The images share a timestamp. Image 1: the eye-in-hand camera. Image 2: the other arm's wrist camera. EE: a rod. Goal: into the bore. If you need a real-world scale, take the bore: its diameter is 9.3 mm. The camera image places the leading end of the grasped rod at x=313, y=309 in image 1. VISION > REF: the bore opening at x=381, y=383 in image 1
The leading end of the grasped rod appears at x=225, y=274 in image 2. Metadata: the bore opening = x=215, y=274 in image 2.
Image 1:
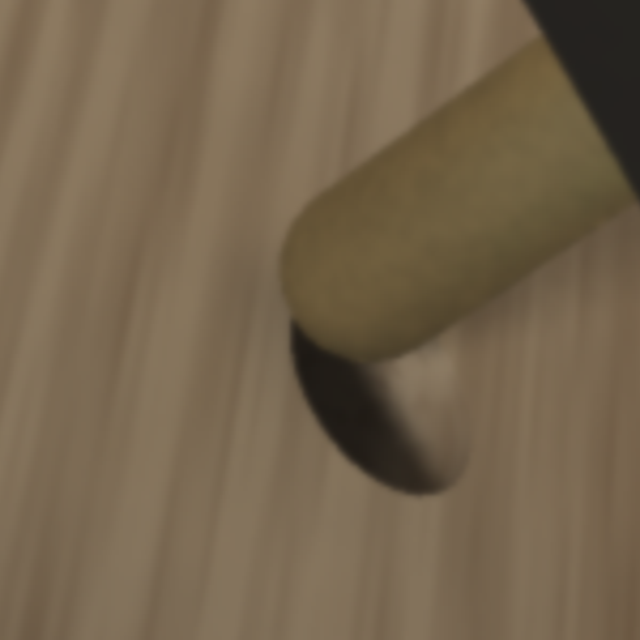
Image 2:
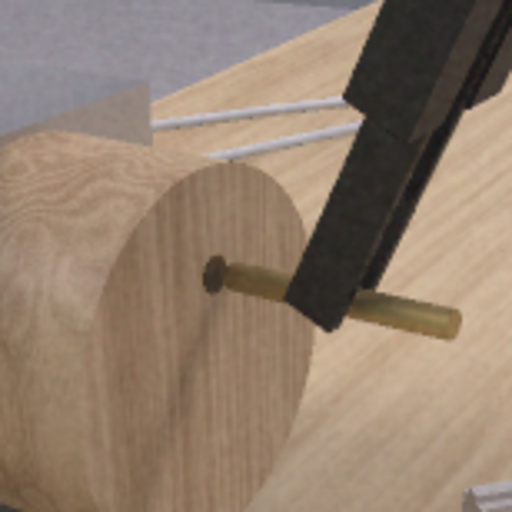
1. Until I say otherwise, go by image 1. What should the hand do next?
Shift the rod 3.8 mm toward the bottom of the picture and 1.2 mm to the far side. Then slide it straight in.

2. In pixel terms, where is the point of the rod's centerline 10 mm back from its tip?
x=476, y=195

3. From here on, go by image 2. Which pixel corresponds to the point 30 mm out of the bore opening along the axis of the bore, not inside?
x=328, y=300

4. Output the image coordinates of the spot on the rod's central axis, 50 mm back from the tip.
x=418, y=317

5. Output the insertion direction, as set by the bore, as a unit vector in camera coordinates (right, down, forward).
[-0.83, -0.25, 0.49]

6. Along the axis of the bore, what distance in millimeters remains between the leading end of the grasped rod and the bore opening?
0.2 mm

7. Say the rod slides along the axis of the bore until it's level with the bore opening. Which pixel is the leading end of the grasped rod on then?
x=224, y=274

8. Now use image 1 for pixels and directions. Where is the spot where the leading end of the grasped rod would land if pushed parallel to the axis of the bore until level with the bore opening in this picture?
x=310, y=311
